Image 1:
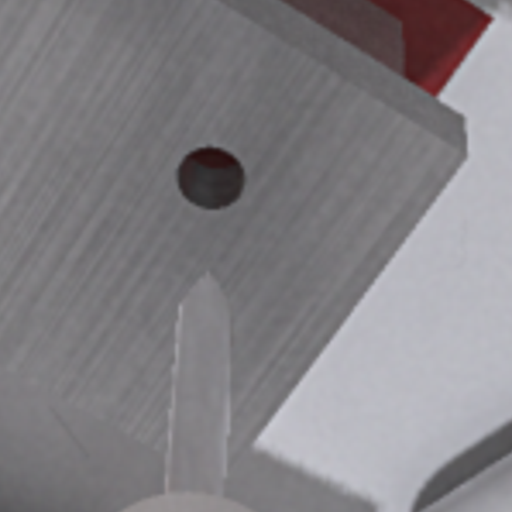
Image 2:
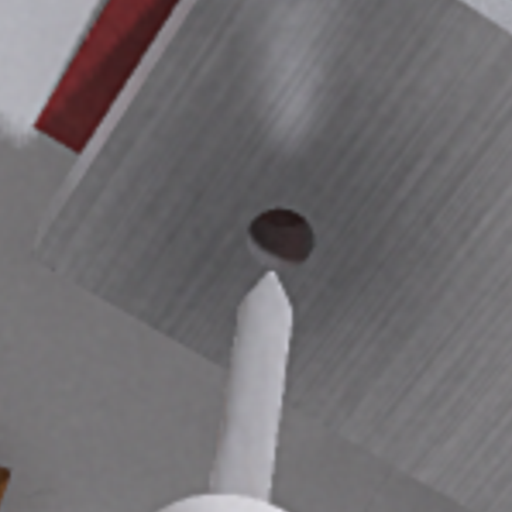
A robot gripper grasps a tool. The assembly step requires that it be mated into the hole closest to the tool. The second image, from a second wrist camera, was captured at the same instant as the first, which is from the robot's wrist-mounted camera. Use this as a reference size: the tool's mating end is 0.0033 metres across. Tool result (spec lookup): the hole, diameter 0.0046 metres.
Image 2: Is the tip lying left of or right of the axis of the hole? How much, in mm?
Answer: Left, 0.4 mm

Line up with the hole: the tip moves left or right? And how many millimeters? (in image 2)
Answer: Right, 0.4 mm

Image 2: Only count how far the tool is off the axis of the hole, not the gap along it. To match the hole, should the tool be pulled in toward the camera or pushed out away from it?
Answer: Pushed out

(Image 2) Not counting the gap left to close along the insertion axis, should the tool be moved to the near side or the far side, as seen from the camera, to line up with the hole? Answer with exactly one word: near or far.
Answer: far
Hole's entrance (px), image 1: (211, 178)
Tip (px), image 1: (207, 274)
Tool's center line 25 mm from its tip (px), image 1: (194, 493)
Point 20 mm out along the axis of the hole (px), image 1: (194, 329)
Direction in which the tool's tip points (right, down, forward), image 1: [-0.03, -0.61, 0.79]
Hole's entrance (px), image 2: (280, 239)
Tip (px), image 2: (271, 274)
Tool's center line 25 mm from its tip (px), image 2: (239, 494)
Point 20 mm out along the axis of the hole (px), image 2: (266, 394)
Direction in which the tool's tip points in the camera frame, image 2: [0.03, -0.61, 0.79]
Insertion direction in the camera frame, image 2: [0.01, -0.61, 0.79]
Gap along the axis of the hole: 9.1 mm
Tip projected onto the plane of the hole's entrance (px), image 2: (277, 208)
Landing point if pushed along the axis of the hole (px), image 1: (214, 209)
